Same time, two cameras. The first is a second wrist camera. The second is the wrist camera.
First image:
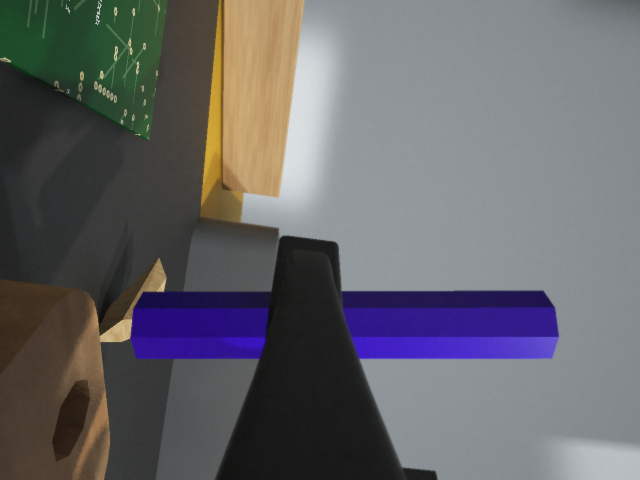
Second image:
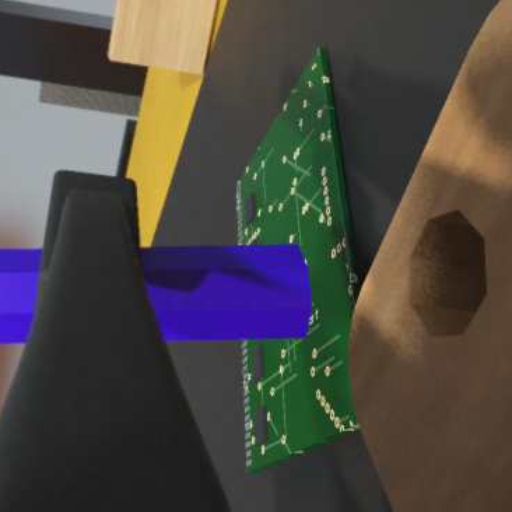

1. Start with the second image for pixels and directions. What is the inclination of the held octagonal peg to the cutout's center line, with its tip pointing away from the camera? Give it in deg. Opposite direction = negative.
-5

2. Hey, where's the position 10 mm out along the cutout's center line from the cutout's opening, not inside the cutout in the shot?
(334, 258)

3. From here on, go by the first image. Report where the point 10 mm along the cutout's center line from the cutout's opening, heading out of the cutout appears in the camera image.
(143, 426)

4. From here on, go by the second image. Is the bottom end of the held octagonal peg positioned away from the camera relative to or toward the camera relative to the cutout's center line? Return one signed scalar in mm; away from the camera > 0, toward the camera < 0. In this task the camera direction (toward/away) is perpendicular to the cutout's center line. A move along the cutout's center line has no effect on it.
13.7

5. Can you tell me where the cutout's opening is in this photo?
(444, 273)

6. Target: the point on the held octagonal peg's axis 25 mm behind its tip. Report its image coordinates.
(62, 296)

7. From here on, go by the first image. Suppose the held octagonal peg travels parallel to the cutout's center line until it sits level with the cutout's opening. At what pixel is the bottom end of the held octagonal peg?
(93, 319)

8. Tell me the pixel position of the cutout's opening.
(72, 418)

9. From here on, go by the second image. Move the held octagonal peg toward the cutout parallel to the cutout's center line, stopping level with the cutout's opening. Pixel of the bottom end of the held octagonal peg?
(364, 300)

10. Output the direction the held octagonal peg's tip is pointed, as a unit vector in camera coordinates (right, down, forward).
[1.00, -0.02, 0.00]

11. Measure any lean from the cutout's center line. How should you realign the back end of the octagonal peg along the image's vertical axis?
Tilt it up

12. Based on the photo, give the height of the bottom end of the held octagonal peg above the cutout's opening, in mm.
7.6 mm

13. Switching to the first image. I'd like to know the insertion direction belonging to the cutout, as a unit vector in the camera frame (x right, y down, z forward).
[-0.99, -0.14, -0.08]

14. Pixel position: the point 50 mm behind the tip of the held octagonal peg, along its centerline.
(480, 325)

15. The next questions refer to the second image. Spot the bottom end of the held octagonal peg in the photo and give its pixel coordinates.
(296, 291)

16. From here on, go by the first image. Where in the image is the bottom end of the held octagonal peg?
(144, 325)

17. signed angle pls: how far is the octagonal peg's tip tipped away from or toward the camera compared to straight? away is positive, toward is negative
+8°

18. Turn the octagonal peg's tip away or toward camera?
toward
